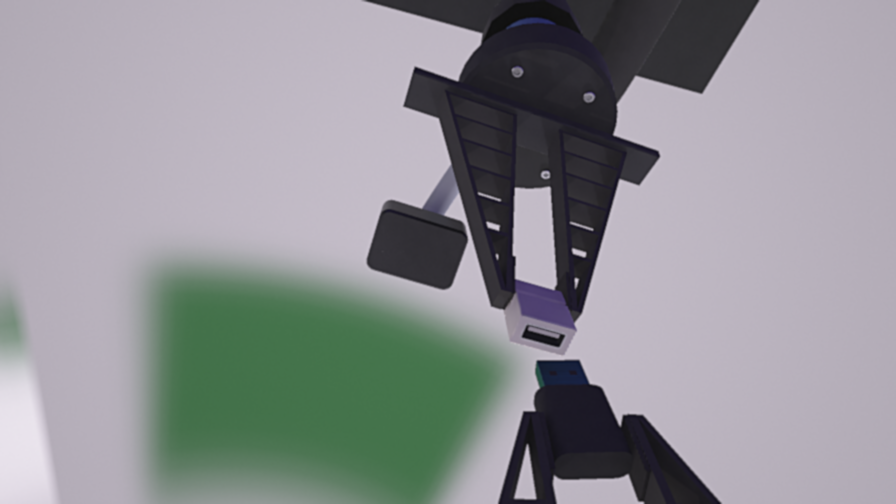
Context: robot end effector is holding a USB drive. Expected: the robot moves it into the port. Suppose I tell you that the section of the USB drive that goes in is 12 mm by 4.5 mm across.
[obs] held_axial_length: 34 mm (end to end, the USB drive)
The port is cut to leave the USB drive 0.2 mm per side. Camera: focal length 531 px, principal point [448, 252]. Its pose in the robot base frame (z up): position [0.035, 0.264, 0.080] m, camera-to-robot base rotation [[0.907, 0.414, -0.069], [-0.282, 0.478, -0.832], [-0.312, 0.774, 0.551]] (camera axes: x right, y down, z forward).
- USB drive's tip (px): [557, 365]
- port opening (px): [543, 336]
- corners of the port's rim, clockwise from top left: [526, 324], [566, 334], [559, 347], [520, 337]
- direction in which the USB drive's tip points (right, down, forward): [-0.05, -0.45, 0.89]
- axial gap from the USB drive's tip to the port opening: 13.5 mm
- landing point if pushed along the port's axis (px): [547, 337]
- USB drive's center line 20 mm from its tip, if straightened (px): [573, 418]
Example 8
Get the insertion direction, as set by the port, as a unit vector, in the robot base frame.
[-0.25, -0.95, 0.17]
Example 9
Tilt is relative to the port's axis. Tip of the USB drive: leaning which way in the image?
Left
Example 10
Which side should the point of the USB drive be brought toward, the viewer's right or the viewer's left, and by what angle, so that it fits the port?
The viewer's right, 1.5°
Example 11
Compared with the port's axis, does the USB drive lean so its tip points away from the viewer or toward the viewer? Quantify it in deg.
toward, 1.9°
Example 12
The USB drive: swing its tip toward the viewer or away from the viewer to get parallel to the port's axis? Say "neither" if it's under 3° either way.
neither
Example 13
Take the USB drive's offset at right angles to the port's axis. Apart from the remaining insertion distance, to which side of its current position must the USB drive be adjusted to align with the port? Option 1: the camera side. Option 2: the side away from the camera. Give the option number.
1
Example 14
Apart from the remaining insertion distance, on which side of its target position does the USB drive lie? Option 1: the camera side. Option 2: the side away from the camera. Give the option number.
2
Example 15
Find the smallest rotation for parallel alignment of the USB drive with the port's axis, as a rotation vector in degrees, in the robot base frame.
[0, 1, 2]
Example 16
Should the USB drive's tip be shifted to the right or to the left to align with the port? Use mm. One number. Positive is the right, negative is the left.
-1.2
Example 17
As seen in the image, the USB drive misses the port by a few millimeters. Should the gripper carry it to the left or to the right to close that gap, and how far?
To the left, 1.2 mm
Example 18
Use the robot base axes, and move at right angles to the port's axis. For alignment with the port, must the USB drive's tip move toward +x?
no
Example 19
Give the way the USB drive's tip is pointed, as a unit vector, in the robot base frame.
[-0.29, -0.94, 0.16]
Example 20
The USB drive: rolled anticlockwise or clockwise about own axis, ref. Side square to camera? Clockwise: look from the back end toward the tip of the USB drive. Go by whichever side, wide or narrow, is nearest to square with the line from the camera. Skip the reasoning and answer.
clockwise
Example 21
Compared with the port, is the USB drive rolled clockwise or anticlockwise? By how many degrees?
anticlockwise, 17.0°
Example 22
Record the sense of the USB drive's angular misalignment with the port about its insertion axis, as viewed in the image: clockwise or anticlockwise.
anticlockwise
